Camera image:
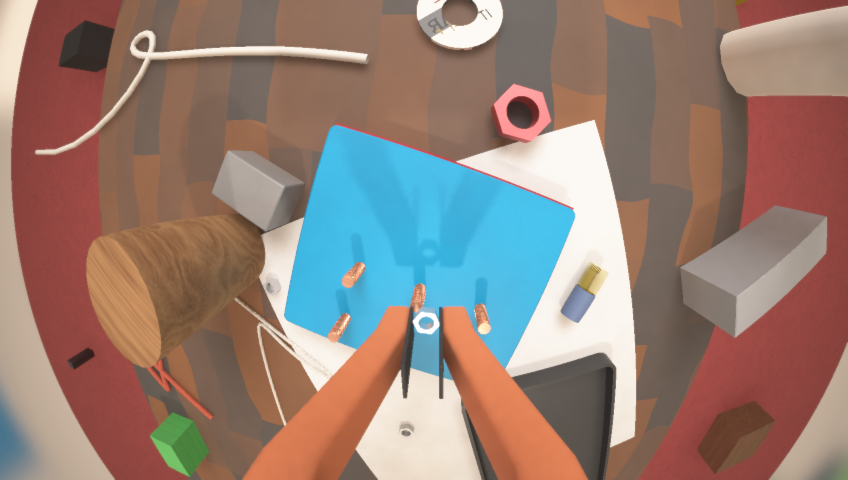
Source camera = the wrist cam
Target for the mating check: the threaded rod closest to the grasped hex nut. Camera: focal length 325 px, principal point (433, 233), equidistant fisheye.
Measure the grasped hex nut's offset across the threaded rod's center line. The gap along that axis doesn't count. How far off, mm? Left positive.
-5.1 mm
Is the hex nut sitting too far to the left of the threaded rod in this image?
No
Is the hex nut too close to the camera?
No.
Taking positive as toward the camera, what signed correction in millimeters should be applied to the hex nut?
+0.9 mm
